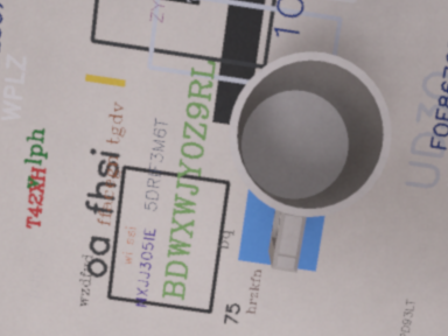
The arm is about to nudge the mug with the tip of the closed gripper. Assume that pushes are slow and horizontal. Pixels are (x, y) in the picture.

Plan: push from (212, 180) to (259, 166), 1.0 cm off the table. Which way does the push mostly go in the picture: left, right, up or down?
right

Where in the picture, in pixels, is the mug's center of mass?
(298, 154)

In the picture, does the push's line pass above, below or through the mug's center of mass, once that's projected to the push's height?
Through it

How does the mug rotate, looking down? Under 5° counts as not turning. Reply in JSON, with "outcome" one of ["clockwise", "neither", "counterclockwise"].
{"outcome": "neither"}
